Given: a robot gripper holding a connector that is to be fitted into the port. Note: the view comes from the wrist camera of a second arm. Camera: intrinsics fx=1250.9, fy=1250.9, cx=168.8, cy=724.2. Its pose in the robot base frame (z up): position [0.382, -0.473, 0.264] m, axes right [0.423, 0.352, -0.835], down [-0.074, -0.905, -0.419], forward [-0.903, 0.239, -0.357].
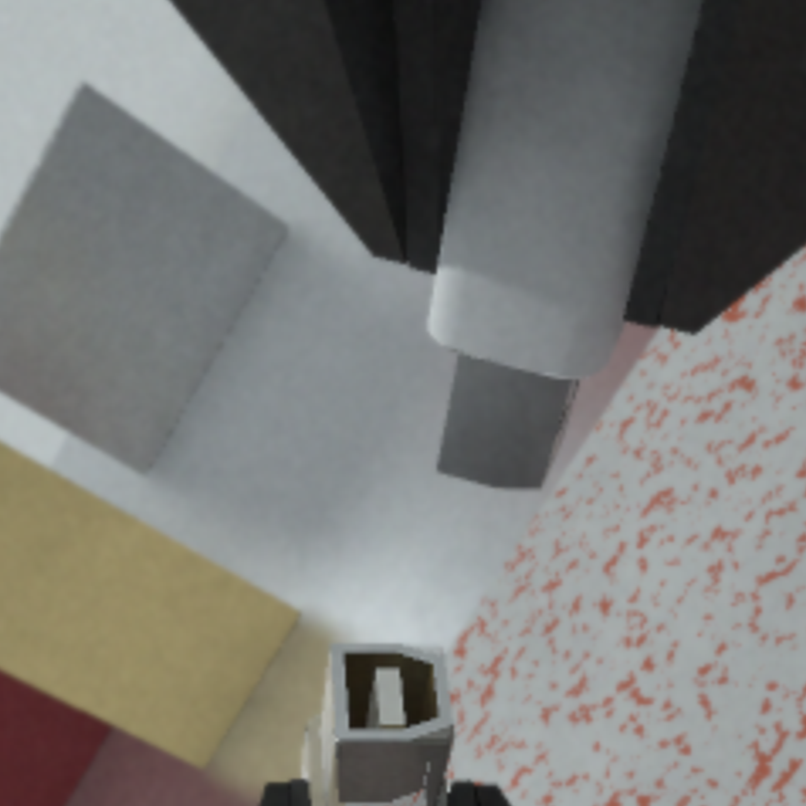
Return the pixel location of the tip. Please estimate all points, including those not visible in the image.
(501, 455)

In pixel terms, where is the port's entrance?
(391, 690)

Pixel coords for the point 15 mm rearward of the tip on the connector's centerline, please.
(546, 265)

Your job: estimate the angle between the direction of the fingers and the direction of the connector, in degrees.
28

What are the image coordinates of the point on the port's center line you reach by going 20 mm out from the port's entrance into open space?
(419, 534)

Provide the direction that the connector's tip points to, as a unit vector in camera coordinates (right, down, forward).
[0.02, 0.63, 0.78]

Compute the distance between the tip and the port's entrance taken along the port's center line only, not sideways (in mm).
28.0

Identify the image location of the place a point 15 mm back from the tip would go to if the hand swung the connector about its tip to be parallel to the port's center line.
(545, 273)

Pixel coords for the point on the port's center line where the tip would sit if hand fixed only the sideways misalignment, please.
(433, 455)

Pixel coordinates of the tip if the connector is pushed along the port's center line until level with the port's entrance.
(444, 690)

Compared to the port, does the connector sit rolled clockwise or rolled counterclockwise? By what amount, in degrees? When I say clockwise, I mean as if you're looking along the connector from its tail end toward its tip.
24° clockwise

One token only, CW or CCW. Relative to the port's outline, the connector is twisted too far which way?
CW

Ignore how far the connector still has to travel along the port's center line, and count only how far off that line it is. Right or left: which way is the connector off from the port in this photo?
It's off to the right.

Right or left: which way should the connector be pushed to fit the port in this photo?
It should be pushed to the left.

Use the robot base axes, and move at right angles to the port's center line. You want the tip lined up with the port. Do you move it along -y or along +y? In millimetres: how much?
1.7 mm -y

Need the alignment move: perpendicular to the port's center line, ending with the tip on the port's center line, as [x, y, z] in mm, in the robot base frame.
[-2.2, -1.7, 4.0]

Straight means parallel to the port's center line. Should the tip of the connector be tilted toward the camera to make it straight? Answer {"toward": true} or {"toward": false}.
{"toward": false}

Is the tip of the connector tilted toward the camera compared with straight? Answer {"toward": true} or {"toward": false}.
{"toward": true}

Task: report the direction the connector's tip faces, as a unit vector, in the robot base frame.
[-0.74, -0.38, -0.55]

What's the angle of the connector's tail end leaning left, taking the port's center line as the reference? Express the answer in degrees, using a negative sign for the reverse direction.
0

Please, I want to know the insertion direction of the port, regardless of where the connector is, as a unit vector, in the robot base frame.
[-0.76, -0.32, -0.56]
